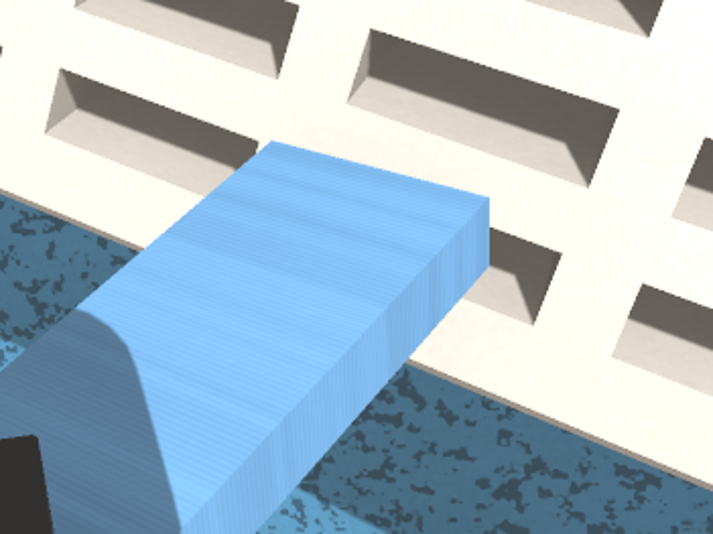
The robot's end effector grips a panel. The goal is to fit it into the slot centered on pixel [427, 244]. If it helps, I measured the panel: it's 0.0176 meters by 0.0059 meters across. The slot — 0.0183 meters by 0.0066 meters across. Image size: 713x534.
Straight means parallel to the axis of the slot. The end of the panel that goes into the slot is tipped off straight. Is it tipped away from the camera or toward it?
toward
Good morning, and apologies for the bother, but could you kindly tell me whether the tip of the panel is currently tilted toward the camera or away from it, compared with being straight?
Toward
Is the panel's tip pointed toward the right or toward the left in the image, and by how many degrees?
Toward the right, 10°
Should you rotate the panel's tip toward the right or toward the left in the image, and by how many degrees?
Toward the left, 10°
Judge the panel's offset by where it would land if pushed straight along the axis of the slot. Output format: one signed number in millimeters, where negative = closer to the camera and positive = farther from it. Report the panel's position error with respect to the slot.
-3.5
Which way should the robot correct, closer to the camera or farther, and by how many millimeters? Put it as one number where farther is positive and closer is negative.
+3.5 mm
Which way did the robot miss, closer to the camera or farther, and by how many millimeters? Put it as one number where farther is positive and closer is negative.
-3.5 mm
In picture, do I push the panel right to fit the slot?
Yes
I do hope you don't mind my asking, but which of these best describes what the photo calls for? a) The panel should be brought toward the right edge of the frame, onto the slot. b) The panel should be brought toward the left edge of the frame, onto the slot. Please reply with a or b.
a
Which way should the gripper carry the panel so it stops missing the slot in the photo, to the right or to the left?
It should carry it to the right.
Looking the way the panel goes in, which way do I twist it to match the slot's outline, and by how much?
Clockwise, 14°
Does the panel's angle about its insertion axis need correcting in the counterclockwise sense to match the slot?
No.
